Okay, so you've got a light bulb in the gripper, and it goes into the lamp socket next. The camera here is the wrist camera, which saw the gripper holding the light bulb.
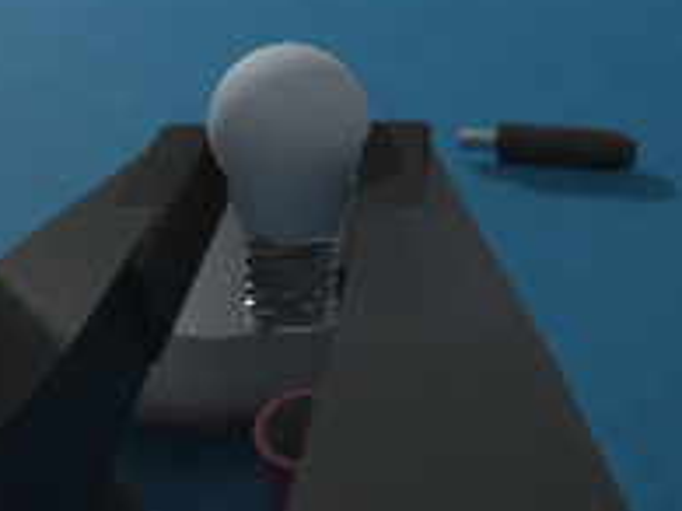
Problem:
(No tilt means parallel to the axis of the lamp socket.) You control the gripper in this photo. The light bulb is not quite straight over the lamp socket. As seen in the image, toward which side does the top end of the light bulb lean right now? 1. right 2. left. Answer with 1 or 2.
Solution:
1
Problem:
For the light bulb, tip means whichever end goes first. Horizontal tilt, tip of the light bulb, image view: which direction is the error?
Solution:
Left
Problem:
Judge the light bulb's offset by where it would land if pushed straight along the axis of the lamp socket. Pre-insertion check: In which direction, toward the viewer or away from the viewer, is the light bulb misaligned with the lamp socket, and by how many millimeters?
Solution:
Away from the viewer, 1.3 mm
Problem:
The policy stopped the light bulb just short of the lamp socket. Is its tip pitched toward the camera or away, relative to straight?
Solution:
Its tip is pitched toward the camera.
